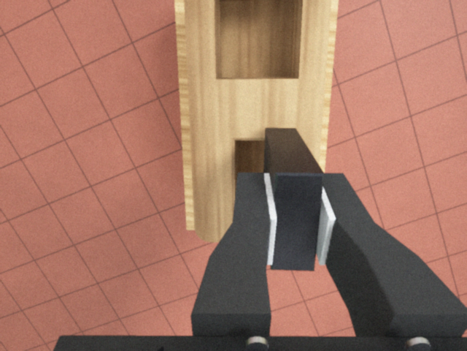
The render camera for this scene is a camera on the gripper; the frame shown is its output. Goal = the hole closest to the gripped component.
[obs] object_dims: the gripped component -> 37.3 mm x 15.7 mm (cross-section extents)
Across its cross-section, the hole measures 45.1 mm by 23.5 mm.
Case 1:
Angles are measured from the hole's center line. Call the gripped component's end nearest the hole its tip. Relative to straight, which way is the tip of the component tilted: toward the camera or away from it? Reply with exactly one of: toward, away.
toward

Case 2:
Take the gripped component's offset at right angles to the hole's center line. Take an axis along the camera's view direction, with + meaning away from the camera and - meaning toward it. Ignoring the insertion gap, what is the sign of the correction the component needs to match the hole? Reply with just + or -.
+

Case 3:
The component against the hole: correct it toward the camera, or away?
away

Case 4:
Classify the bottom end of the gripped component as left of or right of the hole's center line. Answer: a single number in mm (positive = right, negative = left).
14

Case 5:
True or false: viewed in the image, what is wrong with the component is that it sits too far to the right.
True

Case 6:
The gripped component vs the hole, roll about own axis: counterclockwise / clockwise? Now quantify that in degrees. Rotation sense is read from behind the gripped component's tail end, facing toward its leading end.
clockwise, 1 degree

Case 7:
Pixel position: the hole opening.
(255, 180)

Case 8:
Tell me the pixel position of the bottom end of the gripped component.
(278, 161)

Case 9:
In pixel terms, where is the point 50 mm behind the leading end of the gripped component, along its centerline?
(289, 200)

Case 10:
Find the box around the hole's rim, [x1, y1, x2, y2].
[234, 140, 278, 217]

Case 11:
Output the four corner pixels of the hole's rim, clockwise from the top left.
(234, 140), (278, 140), (275, 217), (234, 217)

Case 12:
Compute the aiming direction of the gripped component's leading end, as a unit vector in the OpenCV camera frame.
[0.04, -0.34, 0.94]

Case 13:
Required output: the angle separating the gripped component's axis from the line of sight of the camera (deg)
19 degrees

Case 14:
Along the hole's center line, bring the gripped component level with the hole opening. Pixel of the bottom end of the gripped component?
(277, 159)
